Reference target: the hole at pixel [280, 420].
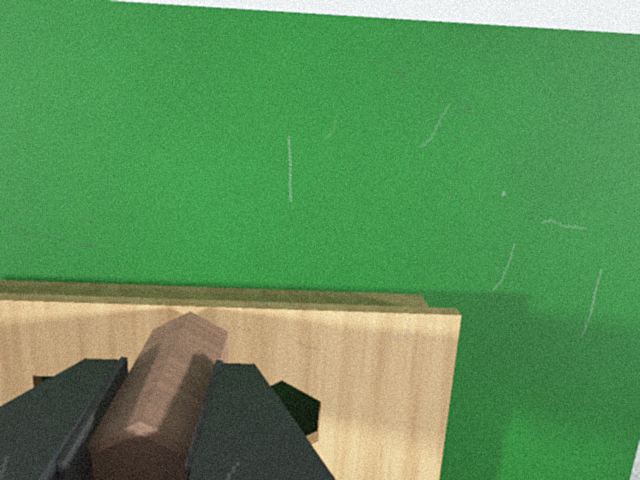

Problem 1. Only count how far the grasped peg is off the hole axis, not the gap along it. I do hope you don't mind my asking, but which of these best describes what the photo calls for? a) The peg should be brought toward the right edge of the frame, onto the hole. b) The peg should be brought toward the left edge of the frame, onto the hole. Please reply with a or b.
a
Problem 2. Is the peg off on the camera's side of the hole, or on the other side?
the camera's side
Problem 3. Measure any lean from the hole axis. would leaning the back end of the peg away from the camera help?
no
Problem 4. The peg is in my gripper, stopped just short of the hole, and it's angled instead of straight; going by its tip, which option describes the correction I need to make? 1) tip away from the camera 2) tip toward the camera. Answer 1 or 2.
1
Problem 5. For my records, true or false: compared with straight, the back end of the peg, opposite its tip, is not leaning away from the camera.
False
